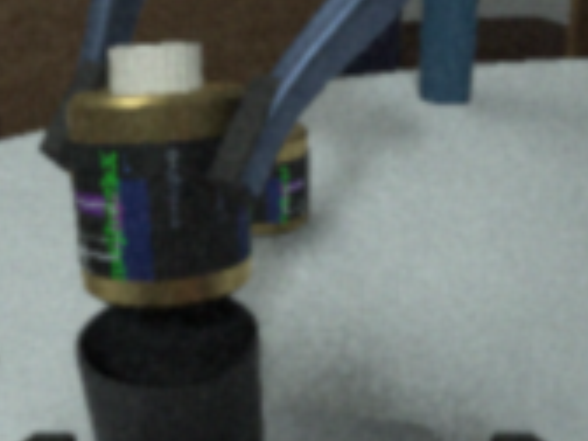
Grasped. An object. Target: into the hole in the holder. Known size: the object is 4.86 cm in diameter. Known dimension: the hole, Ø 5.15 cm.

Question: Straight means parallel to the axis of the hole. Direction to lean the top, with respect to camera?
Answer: Toward the camera.

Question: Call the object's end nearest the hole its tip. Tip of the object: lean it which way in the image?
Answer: Right

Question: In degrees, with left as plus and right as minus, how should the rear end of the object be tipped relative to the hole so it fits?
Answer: +2°

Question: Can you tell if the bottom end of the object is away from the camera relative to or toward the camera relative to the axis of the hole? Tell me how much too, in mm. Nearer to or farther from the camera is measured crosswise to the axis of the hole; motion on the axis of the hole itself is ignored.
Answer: away, 2 mm
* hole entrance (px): (166, 333)
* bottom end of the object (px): (167, 282)
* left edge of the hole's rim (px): (80, 344)
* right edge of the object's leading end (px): (244, 276)
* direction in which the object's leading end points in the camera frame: [0.01, 0.88, 0.47]
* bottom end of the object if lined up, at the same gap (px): (160, 286)
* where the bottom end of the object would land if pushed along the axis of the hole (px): (173, 329)
